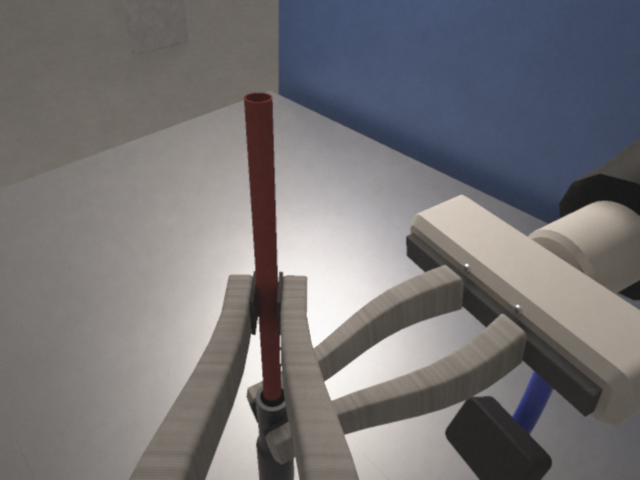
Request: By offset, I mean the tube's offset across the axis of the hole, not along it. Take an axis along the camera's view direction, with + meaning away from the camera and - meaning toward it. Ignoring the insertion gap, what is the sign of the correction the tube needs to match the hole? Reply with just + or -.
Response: +
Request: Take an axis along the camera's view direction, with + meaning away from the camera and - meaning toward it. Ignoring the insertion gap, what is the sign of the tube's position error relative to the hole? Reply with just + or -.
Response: -
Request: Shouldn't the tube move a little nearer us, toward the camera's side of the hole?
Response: No
